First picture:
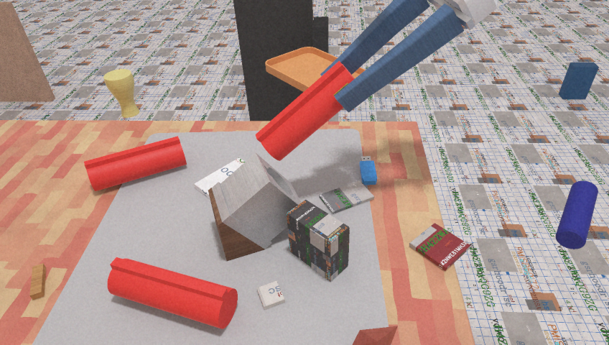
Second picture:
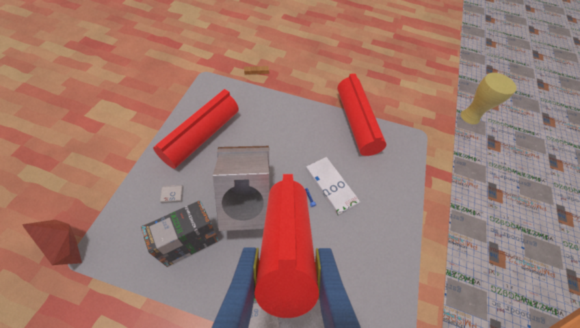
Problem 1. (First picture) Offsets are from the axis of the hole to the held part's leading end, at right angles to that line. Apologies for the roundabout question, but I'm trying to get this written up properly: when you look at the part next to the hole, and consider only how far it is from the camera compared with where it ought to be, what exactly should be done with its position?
Move it closer to the camera
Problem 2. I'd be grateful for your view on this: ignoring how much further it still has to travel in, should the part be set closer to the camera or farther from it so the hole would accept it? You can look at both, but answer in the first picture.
closer
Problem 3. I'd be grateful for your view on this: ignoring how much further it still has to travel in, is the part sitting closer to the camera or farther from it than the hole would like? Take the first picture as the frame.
farther
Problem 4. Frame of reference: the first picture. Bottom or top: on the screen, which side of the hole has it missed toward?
top
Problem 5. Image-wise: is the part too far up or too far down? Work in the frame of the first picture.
Too far up
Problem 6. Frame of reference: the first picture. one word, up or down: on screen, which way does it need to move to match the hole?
down
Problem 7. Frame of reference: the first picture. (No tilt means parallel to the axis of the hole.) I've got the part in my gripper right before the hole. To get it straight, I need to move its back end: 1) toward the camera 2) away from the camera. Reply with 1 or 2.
2
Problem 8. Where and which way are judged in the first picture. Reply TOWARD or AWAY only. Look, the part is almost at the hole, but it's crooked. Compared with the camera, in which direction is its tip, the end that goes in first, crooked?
AWAY
